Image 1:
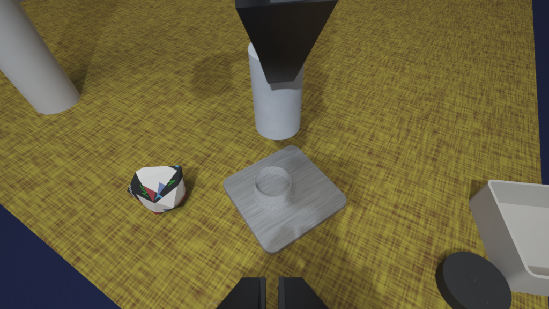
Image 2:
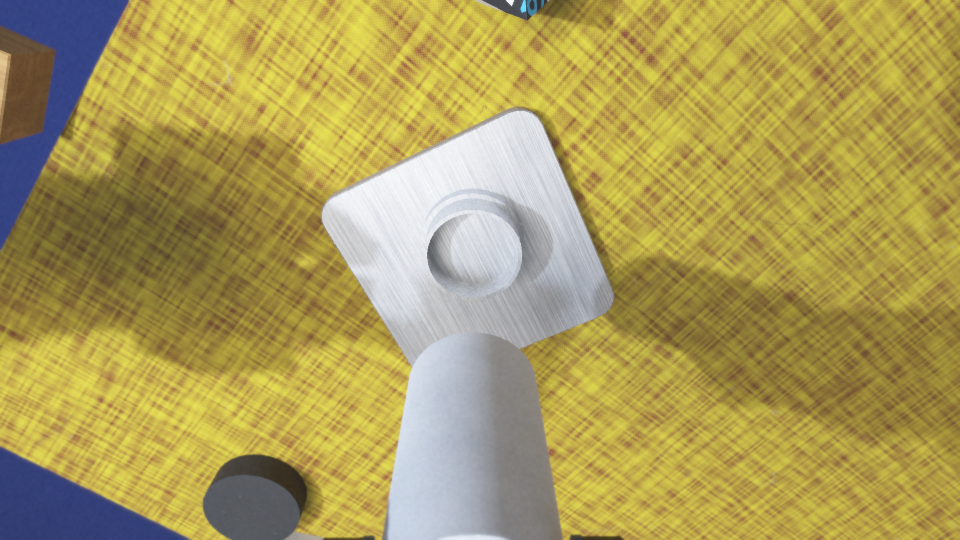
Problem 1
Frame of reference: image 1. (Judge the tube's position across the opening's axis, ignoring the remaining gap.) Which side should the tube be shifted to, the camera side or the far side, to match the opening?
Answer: The camera side, 0.7 mm.

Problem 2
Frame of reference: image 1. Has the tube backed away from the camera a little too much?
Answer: Yes

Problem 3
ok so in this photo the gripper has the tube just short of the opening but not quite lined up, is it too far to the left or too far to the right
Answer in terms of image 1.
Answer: too far to the right

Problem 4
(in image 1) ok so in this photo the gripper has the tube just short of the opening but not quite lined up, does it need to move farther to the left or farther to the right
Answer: farther to the left

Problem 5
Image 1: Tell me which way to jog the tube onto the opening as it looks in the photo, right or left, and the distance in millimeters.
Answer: Left, 6.4 millimeters
